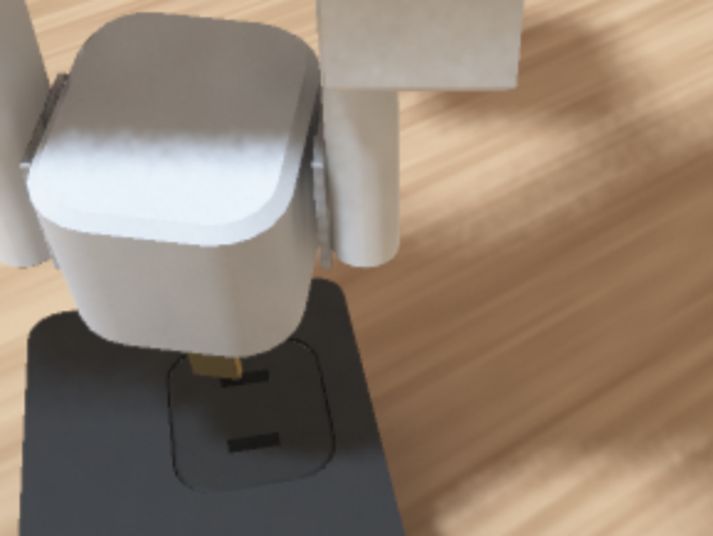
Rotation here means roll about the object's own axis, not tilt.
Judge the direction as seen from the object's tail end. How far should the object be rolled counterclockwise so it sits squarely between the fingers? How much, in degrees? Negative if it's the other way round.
+7

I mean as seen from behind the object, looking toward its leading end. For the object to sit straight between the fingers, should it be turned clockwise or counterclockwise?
Counterclockwise

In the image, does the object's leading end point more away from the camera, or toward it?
Away
